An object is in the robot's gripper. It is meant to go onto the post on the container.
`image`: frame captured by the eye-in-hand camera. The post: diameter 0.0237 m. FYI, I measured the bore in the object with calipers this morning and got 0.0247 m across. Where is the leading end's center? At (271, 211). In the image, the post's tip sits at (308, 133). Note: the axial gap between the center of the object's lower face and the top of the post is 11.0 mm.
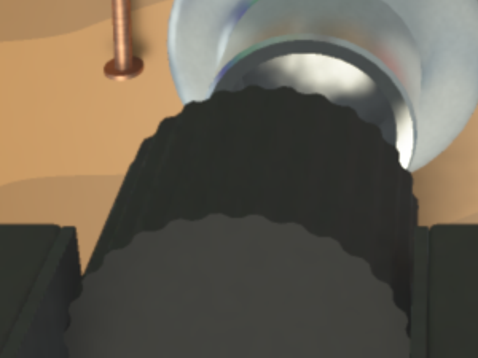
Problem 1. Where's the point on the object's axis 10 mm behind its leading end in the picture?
(253, 293)

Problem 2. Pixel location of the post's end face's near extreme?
(330, 42)

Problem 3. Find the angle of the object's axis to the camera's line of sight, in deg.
42°

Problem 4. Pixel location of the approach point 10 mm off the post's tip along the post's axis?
(293, 195)

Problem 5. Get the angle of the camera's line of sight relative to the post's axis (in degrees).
36°

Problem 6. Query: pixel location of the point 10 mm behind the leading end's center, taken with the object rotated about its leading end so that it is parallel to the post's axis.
(251, 288)

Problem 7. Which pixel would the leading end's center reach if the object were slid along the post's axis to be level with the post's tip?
(289, 142)

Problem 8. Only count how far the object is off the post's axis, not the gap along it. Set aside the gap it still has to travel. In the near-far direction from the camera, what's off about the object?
It's too far from the camera.

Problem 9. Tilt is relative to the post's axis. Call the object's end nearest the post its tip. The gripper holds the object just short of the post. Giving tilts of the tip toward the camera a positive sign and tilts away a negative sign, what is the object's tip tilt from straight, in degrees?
+3°

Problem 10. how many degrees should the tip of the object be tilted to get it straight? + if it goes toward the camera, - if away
-3°

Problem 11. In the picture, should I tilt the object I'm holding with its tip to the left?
No
